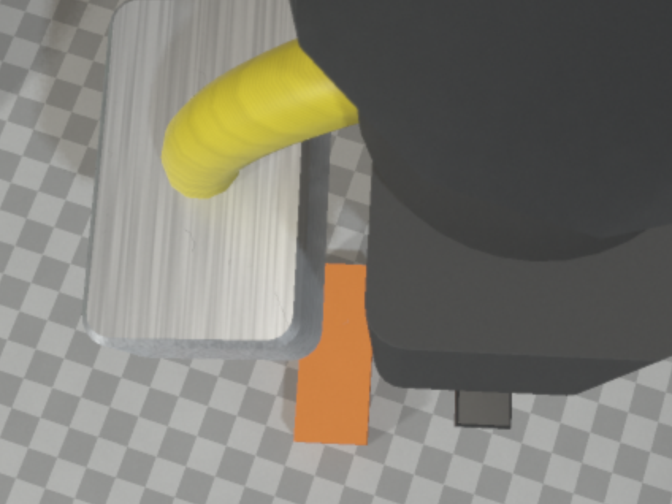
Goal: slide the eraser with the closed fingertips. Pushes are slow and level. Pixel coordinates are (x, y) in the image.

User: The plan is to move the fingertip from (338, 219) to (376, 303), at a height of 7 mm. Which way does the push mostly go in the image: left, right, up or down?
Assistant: down

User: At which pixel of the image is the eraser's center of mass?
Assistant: (336, 353)

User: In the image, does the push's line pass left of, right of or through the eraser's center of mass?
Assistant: Right of it

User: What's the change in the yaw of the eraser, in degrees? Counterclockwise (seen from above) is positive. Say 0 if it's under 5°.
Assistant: -15
